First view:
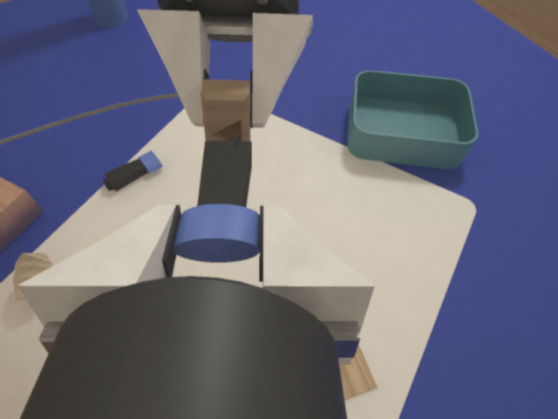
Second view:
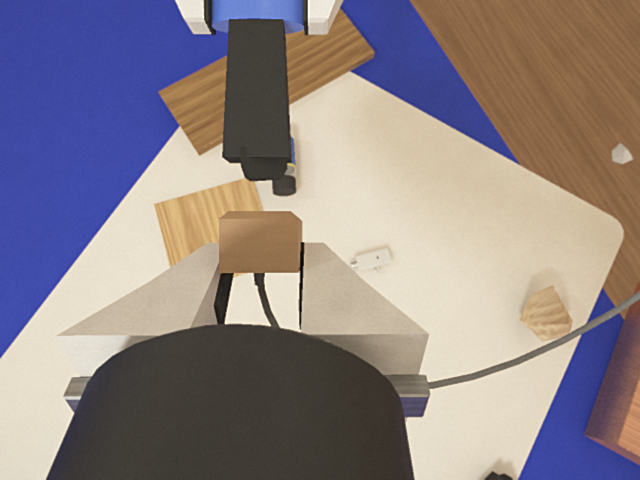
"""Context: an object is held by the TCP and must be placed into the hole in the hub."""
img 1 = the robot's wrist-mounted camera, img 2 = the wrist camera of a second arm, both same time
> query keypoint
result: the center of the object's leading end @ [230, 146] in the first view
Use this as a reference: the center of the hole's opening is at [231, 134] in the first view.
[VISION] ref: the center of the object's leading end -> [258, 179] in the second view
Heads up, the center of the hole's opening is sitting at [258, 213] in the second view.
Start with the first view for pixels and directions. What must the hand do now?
It's lined up and straight, so guide it straight in.
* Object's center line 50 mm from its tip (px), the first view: [220, 218]
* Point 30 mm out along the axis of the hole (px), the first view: [227, 170]
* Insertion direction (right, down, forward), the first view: [-0.03, -0.66, 0.75]
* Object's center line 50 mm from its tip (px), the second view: [258, 24]
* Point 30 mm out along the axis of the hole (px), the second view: [258, 120]
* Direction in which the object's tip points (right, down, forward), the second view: [0.00, 1.00, 0.02]
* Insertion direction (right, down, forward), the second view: [0.00, 1.00, 0.02]
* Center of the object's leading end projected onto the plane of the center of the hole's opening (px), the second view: [258, 213]
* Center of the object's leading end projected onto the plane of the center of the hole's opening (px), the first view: [231, 134]
